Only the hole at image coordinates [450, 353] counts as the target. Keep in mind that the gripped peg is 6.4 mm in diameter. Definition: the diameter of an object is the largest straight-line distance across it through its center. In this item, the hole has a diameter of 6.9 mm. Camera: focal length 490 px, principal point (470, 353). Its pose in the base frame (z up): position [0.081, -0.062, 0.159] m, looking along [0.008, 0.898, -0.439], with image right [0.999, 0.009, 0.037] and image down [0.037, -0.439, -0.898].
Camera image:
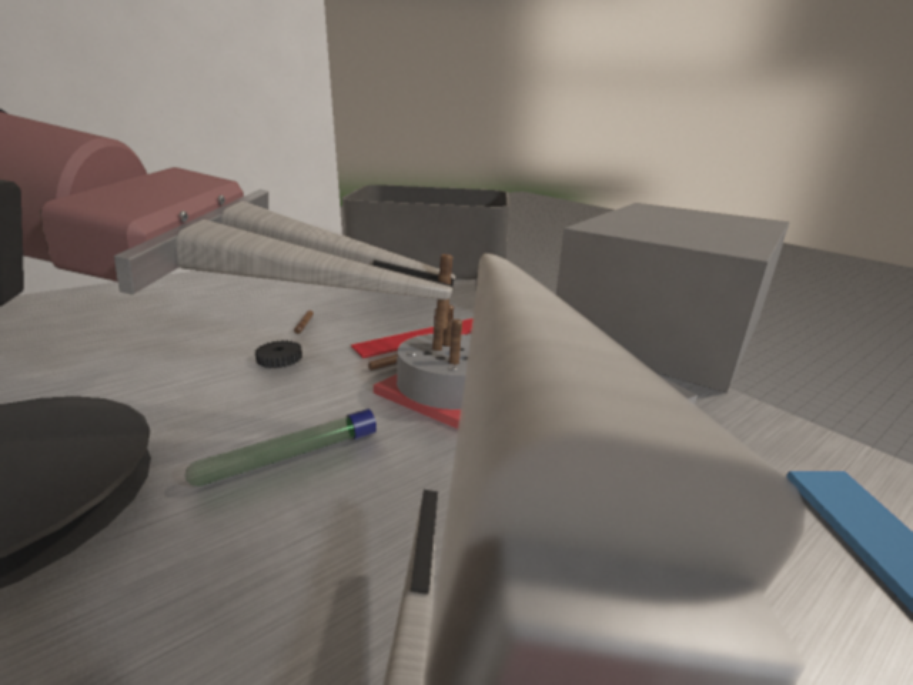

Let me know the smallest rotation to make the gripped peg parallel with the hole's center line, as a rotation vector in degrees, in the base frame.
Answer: [7, 0, 0]
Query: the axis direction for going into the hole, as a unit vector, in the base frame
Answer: [-0.05, -0.07, -1.00]
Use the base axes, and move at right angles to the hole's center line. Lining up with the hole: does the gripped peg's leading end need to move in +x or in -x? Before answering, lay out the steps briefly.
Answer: Move right ≈ 6.1 mm, along [1.00, 0.03, -0.05]
Move away from the camera ≈ 39.8 mm, along [-0.03, 1.00, -0.07]
x: 6.1 × 1.0 + 39.8 × -0.03 = 4.9 mm
=> +x
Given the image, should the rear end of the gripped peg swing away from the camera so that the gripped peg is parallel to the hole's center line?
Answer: No
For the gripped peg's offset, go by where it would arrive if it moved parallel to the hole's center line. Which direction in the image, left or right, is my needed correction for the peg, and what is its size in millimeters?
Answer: Right, 6.1 mm
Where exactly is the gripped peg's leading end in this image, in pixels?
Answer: (440, 328)
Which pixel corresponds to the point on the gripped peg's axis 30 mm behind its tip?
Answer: (445, 270)
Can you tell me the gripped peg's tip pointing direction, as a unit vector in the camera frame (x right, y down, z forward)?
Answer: [-0.09, 0.96, 0.25]
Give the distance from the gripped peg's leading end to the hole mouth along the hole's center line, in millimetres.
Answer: 29.9 mm
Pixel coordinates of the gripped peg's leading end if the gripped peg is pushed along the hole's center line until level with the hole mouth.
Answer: (437, 380)
